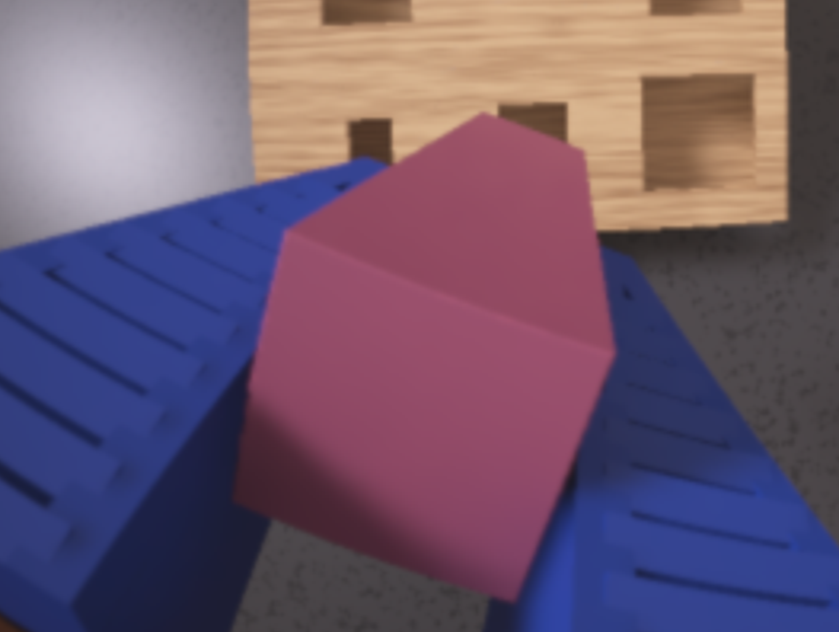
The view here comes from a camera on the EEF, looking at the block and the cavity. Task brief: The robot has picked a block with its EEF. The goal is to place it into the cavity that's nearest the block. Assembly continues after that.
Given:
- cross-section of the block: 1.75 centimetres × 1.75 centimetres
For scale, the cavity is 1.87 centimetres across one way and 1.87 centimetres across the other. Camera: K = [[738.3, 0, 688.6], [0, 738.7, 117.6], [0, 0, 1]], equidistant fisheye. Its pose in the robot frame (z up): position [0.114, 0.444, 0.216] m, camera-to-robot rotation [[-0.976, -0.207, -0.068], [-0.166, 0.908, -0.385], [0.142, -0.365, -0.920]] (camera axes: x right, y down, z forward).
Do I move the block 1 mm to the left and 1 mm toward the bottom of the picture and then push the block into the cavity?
No. Roll the block 23 degrees anticlockwise, as seen from its back end. Then make that move, and push it straight in.
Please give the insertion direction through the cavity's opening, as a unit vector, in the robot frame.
[0.11, -0.42, -0.90]
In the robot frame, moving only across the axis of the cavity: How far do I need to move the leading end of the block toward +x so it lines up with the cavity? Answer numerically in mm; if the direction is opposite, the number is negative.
0
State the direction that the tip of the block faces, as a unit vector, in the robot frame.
[0.10, -0.43, -0.90]
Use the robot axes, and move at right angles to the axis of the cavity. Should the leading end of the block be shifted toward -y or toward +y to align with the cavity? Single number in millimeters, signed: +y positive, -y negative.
1
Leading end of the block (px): [515, 180]
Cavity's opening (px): [533, 138]
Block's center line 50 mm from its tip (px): [476, 266]
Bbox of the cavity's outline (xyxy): [497, 101, 569, 174]
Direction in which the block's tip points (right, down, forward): [-0.16, -0.08, 0.98]
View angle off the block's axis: 10 degrees
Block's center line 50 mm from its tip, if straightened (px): [481, 262]
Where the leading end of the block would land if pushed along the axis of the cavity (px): [535, 135]
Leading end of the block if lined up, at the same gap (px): [512, 185]
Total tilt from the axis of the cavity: 1 degree
